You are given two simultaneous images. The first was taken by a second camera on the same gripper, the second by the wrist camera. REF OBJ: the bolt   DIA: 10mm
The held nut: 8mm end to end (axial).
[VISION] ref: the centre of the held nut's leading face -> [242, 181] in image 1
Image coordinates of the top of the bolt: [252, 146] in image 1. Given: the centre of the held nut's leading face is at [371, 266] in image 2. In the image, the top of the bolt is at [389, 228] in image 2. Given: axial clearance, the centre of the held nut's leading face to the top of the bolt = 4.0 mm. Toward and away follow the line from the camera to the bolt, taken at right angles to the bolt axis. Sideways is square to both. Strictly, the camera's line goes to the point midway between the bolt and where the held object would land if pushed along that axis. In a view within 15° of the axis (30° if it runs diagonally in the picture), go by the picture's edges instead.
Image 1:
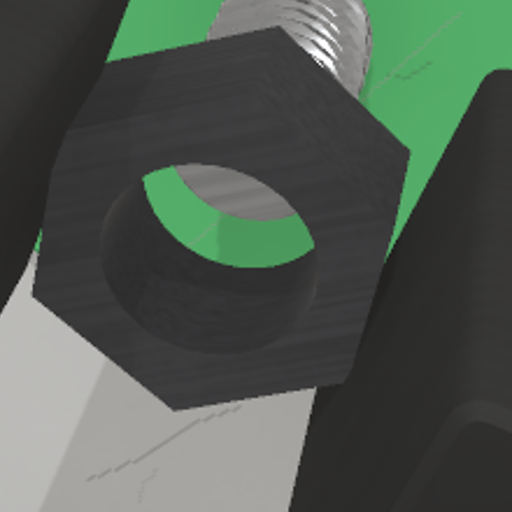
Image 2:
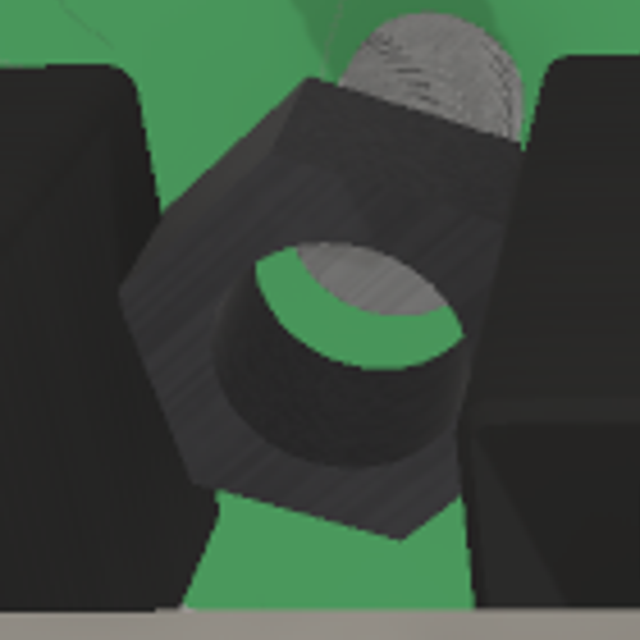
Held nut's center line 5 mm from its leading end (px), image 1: [223, 227]
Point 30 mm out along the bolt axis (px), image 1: [115, 492]
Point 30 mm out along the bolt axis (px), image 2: [250, 626]
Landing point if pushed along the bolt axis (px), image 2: [385, 228]
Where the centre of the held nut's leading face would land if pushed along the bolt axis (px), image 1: [255, 147]
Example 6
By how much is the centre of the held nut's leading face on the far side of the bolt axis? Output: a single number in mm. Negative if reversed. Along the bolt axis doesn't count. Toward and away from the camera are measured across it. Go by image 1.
0
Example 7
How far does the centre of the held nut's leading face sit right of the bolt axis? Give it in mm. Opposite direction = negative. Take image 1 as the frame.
0
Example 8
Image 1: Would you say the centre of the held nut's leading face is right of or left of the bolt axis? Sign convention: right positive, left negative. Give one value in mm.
0
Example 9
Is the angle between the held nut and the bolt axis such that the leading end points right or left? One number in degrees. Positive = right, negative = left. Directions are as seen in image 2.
0
